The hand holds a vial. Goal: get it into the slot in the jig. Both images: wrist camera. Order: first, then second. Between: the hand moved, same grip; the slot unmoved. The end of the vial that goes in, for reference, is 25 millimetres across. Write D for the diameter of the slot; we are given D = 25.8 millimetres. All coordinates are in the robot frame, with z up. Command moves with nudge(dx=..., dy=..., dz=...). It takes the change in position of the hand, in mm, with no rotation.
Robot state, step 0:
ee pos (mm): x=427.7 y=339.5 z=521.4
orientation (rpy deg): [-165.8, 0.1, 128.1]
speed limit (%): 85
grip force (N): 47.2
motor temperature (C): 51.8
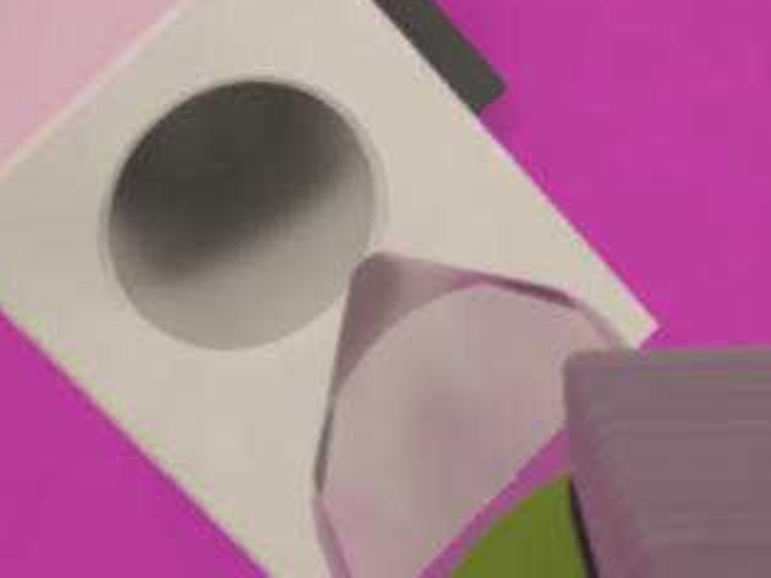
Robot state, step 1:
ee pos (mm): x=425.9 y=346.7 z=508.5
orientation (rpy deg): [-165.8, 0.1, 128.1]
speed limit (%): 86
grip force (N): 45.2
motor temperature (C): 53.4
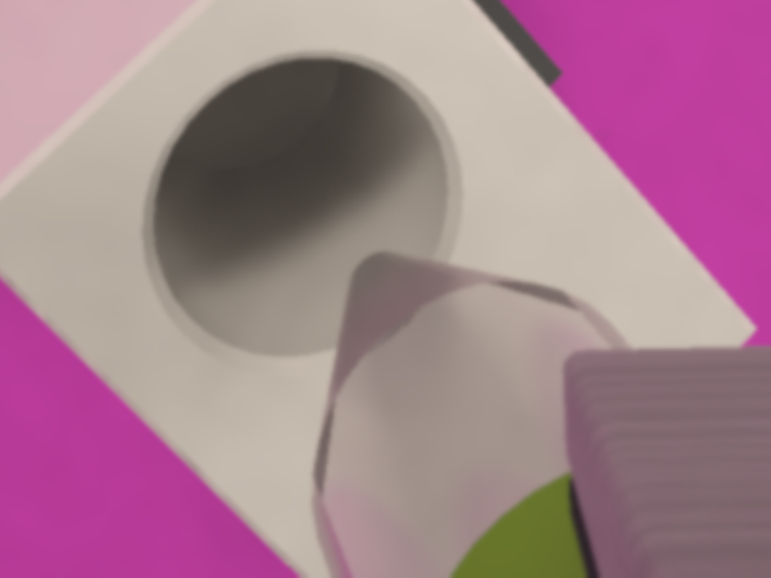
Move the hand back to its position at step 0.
nudge(dx=1.8, dy=-7.2, dz=12.9)
